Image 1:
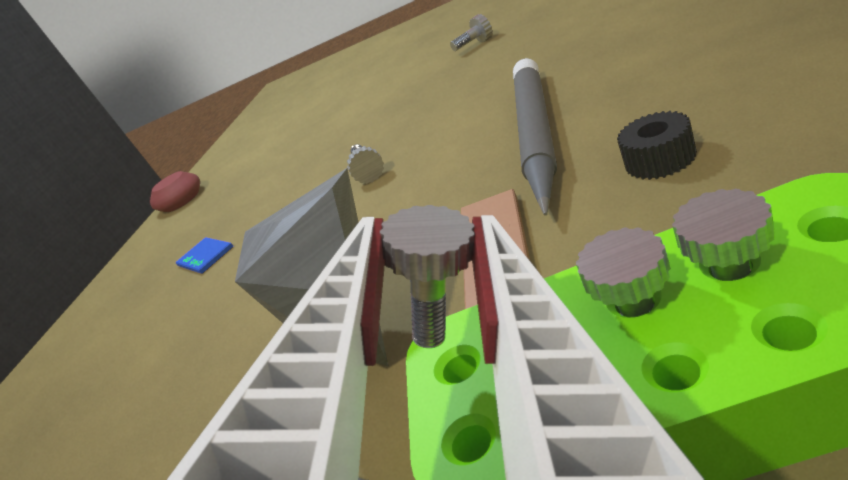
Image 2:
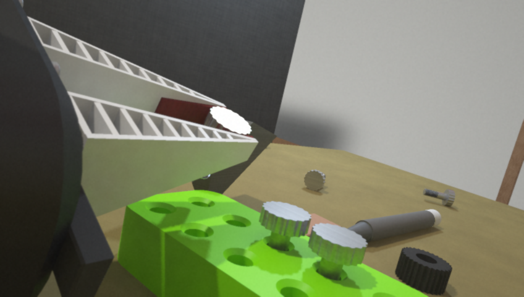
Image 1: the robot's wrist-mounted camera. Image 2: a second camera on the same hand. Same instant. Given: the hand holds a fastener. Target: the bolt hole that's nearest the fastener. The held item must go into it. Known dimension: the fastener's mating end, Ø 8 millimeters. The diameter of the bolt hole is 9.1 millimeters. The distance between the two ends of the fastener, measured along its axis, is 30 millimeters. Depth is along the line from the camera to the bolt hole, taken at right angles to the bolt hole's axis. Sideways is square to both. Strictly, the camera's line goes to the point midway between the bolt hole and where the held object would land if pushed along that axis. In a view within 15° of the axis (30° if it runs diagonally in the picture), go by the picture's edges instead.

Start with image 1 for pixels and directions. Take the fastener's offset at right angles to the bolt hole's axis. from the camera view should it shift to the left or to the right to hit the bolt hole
to the right

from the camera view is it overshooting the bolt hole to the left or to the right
to the left

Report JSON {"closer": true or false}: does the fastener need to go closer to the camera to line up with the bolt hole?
{"closer": false}

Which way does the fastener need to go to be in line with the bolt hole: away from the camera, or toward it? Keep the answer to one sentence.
It needs to go away from the camera.

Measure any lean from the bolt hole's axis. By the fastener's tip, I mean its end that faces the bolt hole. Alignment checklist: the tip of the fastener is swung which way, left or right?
left

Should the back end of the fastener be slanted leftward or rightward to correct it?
It should be slanted leftward.

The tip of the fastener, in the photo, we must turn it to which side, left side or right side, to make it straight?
right
